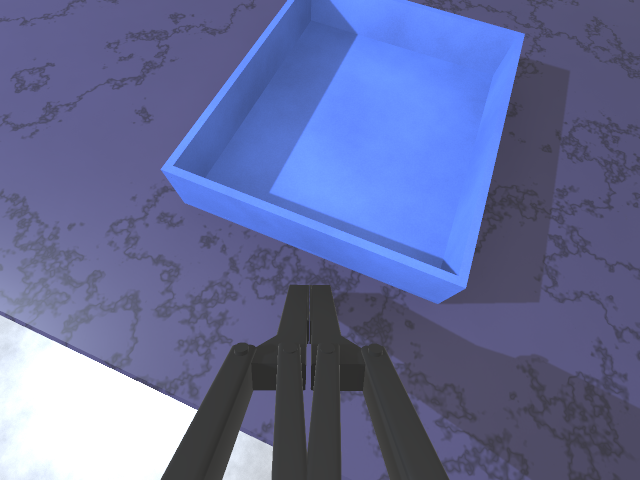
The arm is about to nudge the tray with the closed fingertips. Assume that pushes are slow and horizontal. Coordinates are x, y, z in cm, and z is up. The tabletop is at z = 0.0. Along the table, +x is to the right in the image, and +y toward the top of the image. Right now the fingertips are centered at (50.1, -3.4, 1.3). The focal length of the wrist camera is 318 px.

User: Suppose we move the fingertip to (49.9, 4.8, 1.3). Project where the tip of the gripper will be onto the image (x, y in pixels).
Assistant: (308, 150)

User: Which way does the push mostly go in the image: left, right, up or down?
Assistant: up

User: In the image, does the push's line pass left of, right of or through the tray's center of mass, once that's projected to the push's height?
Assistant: Left of it

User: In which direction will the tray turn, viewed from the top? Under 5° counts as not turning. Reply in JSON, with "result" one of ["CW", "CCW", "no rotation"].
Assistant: {"result": "CW"}

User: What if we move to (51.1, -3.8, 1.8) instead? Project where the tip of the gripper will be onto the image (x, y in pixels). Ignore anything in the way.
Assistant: (332, 302)

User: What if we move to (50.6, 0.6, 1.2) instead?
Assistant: (320, 218)
